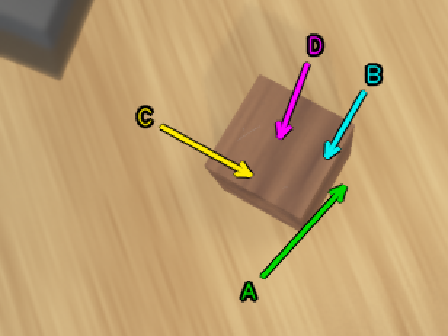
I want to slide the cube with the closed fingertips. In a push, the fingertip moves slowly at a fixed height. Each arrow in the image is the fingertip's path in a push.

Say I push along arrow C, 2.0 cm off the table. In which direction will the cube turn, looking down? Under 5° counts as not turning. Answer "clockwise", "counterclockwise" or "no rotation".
counterclockwise
